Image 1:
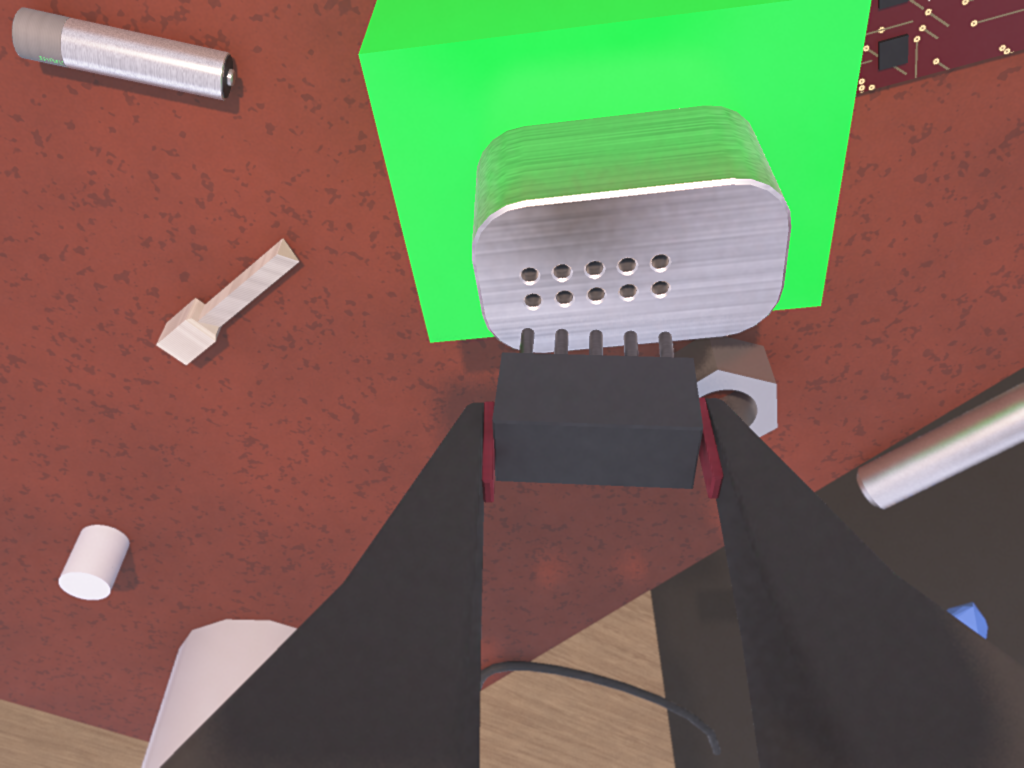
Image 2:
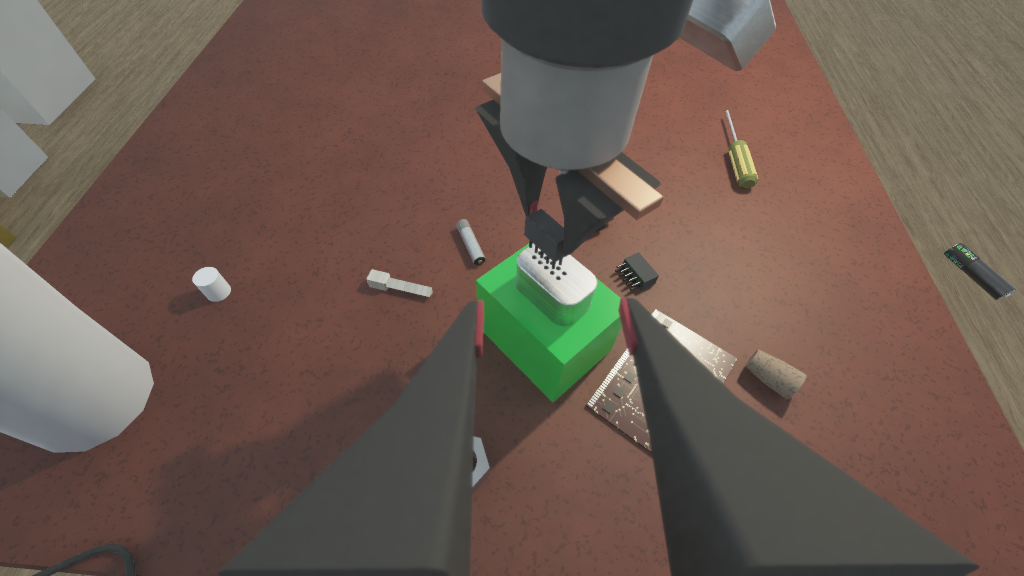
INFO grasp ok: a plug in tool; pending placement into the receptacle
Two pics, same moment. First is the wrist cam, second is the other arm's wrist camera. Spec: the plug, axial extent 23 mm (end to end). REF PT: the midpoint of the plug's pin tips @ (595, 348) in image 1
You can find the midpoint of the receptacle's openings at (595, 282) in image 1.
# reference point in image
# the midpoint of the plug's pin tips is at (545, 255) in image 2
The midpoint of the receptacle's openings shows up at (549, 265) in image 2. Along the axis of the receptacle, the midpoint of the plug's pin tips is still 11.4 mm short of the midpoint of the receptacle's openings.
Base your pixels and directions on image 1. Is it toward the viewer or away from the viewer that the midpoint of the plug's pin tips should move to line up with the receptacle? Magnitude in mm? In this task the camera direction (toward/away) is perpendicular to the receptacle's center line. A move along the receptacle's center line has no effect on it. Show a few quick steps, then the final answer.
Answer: Image 1: leading end at (595, 348), receptacle at (595, 282)
Image 2: leading end at (545, 255), receptacle at (549, 265)
Let g be the gap along the axis, d the offset away from image 1's camera, and s the offset to the right in image 1
s ≈ -1.2 mm
In image 1 it looks 9.8 mm out along the axis: 0.6 g + 0.8 d + 0.01 s = 9.8
In image 2 it looks 5.1 mm out along the axis: 0.61 g - 0.64 d - 0.46 s = 5.1
Solving: g = 11.4 mm, d = 3.7 mm
Answer: toward, 3.7 mm

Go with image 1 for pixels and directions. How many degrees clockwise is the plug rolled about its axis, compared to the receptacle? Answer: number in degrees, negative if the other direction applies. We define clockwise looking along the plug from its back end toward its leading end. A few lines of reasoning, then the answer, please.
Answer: Across its leading end, its midline runs from (521, 346) to (669, 350)
Matched to the receptacle, that would run from (522, 352) to (670, 345)
So it's rolled about 5° clockwise
Answer: 5

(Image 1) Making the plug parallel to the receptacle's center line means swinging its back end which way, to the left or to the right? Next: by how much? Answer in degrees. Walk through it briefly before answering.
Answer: Leading end at (595, 348)
20 mm back along its center line: (595, 440)
If it were straight, that would be at (606, 446)
The difference has a component of 10.4 px to the left
At about 7.56 px/mm, that's 10.4 / 7.56 = 1.4 mm
Its back end leans asin(1.4 / 20) = 4° that way, so its leading end points to the right
Answer: right, 4°

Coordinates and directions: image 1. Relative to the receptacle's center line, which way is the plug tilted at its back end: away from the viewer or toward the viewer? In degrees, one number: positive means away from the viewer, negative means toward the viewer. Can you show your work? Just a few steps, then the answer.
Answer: If it were straight, the plug would be seen about 41° from end-on
It's seen about 37° from end-on
Its back end leans 41 - 37 = 4° toward the viewer, so its leading end points away from the viewer
Answer: -4
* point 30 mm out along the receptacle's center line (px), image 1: (612, 418)
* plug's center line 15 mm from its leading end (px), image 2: (547, 236)
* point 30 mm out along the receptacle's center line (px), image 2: (554, 231)
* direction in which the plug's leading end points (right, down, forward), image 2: [-0.02, 0.64, 0.77]
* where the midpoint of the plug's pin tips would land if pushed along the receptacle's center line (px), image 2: (543, 267)
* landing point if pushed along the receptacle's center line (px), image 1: (590, 302)
